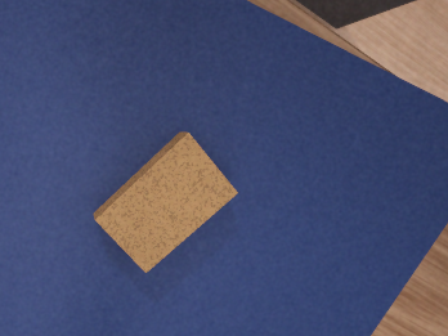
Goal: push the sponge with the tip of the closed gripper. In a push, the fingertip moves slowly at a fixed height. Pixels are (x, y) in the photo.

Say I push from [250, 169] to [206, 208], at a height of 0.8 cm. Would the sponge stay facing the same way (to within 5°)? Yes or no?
No
